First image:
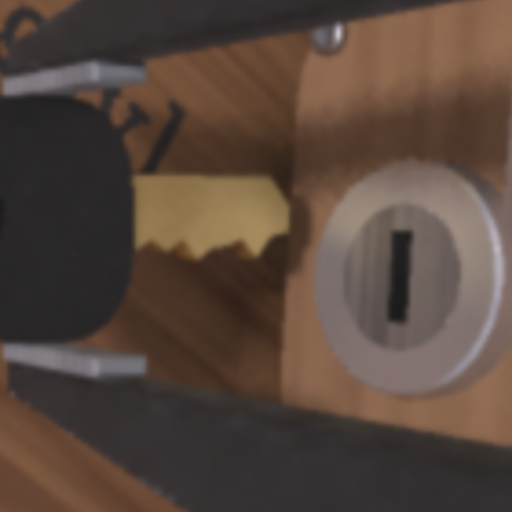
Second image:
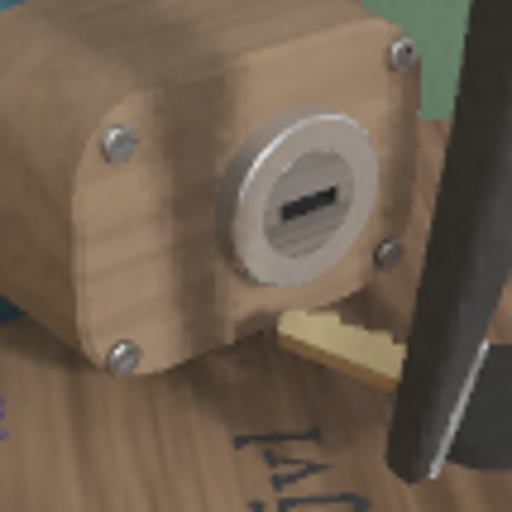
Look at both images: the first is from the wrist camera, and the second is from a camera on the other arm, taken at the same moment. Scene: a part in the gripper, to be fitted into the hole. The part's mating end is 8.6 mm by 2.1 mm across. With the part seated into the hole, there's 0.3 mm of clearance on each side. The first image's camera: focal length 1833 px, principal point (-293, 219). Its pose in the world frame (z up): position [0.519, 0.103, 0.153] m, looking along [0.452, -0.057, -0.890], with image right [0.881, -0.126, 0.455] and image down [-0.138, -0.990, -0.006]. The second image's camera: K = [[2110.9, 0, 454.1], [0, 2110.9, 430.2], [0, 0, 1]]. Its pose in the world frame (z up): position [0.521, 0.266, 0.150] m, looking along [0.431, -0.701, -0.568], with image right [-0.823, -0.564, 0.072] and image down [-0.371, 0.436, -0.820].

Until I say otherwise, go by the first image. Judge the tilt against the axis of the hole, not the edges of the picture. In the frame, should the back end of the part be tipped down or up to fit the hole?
up

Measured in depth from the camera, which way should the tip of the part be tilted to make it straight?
Toward the camera

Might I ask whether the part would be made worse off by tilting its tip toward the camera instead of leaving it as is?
No

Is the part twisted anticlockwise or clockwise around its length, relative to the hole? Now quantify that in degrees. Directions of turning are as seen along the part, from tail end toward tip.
0°

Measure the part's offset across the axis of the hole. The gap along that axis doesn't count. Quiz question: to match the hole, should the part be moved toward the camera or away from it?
Toward it

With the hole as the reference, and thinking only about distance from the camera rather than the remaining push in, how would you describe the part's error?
Further from the camera than the target

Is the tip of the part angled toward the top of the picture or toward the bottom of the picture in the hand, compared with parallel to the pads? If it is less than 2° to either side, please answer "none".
none
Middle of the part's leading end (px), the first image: (280, 219)
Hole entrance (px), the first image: (400, 276)
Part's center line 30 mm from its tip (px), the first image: (80, 219)
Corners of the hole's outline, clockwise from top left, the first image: (392, 230), (413, 230), (408, 323), (387, 322)
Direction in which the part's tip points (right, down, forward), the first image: [0.82, 0.00, 0.58]
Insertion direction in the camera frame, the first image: [0.89, 0.09, 0.45]
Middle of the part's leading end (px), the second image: (287, 319)
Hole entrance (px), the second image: (309, 203)
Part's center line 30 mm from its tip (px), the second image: (464, 390)
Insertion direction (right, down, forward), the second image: [-0.68, -0.46, 0.58]
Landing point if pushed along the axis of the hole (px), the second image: (271, 309)
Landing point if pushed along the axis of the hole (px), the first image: (302, 221)
